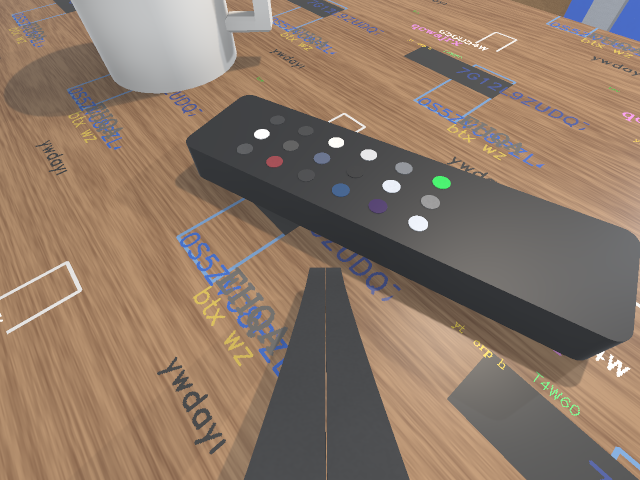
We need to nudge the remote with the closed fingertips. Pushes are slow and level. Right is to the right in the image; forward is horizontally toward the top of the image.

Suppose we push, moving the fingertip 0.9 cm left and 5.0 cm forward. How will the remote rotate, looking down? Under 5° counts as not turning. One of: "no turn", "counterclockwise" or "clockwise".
clockwise
